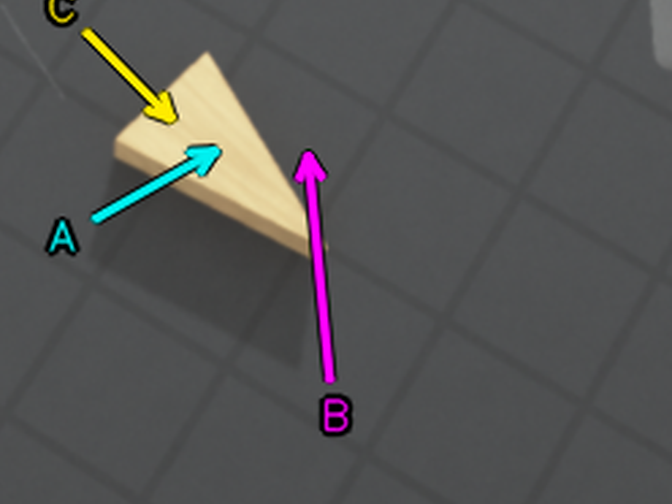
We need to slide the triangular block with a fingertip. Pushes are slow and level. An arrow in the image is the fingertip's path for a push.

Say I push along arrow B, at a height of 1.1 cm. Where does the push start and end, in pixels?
From [329, 379] to [308, 155]

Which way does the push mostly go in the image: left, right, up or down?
up

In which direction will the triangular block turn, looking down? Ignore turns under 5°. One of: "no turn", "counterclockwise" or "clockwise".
counterclockwise
